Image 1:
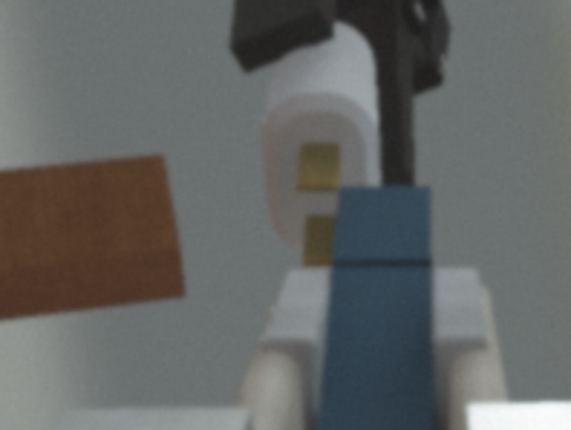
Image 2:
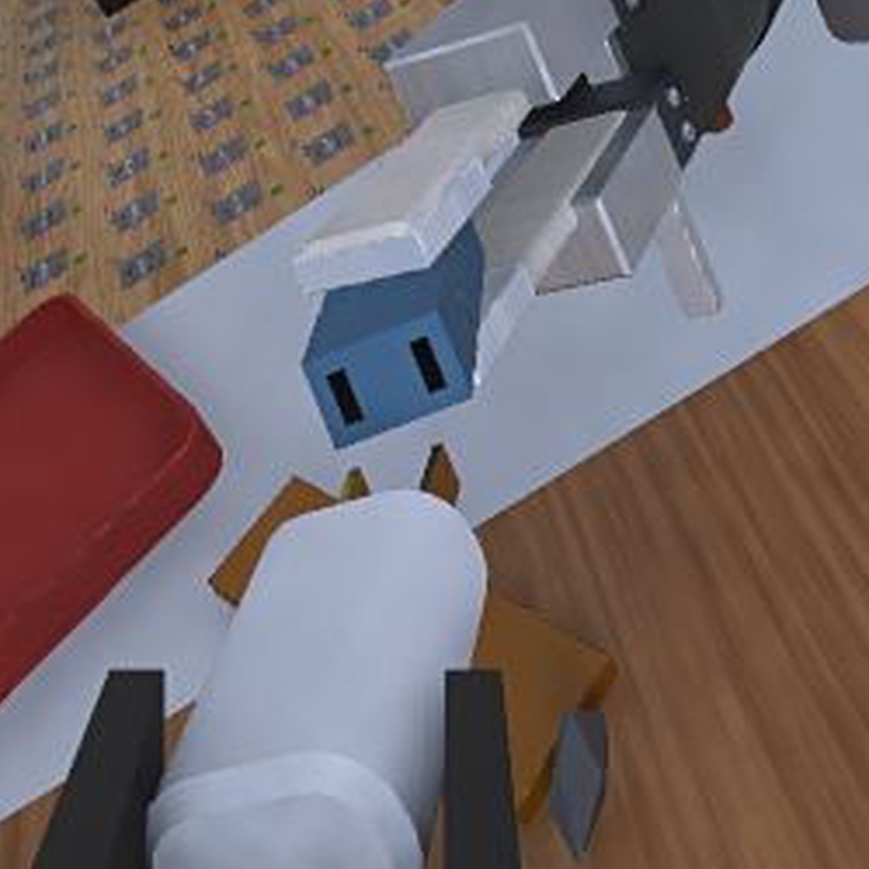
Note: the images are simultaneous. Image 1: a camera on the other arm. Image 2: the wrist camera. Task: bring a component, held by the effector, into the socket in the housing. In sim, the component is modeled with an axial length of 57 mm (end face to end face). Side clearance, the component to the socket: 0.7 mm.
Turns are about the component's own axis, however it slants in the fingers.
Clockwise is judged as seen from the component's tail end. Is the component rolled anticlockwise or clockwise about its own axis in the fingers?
anticlockwise

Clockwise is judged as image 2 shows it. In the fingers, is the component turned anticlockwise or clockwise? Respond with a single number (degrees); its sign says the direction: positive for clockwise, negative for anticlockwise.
-23.7

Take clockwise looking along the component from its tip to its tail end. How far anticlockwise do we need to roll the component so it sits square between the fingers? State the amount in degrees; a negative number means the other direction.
23.7
